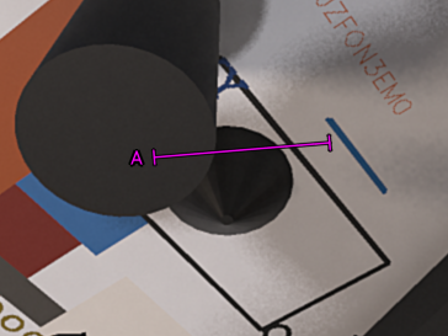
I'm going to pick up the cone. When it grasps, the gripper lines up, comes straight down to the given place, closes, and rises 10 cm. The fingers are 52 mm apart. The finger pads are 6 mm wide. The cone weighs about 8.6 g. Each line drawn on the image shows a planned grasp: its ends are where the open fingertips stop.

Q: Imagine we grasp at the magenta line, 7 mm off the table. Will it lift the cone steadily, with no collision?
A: No.
